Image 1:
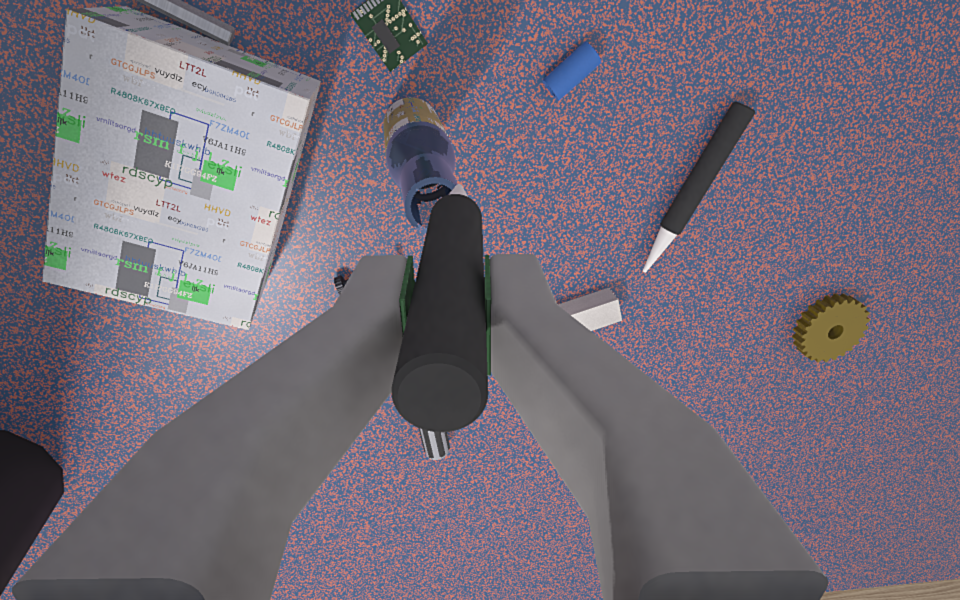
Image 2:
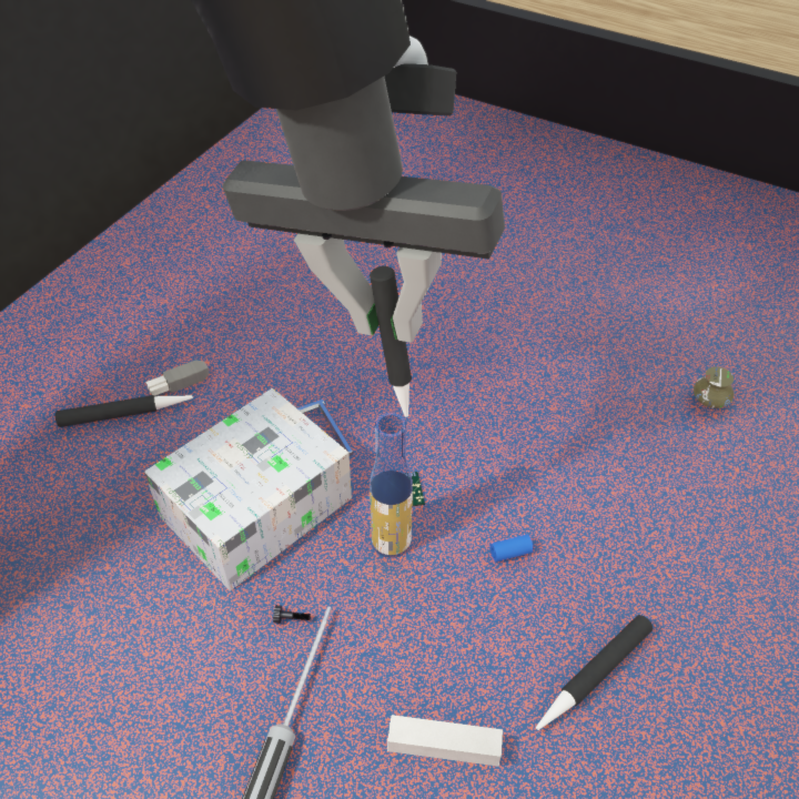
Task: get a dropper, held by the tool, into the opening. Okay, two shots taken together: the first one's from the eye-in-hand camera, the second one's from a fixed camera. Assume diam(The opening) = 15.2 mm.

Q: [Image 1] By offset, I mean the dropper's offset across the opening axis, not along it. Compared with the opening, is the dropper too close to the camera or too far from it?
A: Too close
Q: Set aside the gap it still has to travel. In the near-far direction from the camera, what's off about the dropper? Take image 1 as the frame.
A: It's too near the camera.
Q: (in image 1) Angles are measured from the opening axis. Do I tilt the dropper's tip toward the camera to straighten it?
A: Yes.
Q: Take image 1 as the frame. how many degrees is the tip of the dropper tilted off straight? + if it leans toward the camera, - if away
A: -4°
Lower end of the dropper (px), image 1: [459, 187]
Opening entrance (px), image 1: [434, 206]
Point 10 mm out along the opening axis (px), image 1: [437, 217]
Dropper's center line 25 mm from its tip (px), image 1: [456, 213]
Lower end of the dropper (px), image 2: [406, 415]
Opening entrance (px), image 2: [390, 424]
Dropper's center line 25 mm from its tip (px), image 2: [401, 385]
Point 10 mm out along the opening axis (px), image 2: [390, 413]
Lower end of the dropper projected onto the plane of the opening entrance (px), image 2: [406, 420]
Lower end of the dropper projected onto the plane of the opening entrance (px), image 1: [457, 183]
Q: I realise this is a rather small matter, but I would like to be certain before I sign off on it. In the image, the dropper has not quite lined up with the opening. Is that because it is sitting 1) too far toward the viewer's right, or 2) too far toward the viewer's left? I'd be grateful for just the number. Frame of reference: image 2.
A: 1
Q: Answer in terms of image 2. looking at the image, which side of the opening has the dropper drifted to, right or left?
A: right
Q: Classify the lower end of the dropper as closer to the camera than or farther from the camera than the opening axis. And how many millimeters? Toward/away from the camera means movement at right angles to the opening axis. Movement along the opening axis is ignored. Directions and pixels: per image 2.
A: 4 mm farther
